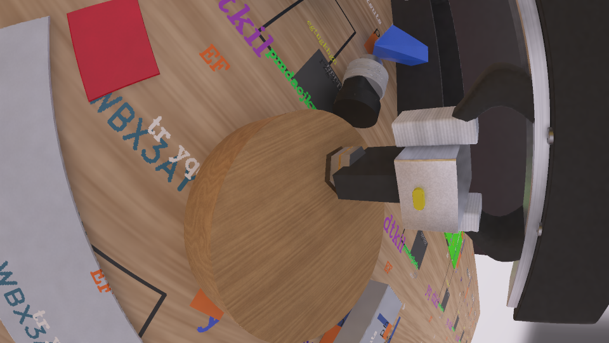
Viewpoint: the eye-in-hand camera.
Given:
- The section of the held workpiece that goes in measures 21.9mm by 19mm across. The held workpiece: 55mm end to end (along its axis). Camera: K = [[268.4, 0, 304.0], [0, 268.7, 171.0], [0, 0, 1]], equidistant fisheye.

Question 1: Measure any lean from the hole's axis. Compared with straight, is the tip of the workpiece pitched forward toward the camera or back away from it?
The tip is pitched forward toward the camera.
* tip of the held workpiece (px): (341, 170)
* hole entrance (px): (339, 170)
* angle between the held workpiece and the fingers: 0.0°
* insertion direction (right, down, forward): [-0.69, 0.00, 0.72]
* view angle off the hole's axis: 51.5°
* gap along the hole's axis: 1.1 mm
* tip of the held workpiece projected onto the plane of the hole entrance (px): (339, 170)
